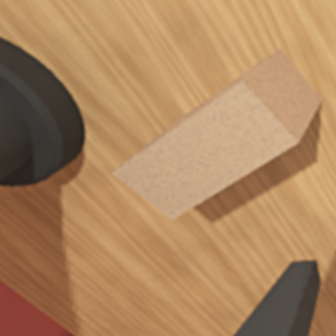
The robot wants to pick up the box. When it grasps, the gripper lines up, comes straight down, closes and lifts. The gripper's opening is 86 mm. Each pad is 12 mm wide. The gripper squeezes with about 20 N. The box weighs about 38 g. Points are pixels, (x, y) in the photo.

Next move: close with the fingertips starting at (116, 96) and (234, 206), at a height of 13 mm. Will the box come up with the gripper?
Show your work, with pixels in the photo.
Way in: clear.
The fingers overlap it by 38 mm from their tips.
Width at the pads: 34 mm
Once gripped, the pads press on it head-on.
Weight: about 38 g
Center of mass: (226, 132), 42 mm horizontally from the middle of where it's gripped
The pads can hold that.
Answer: Yes
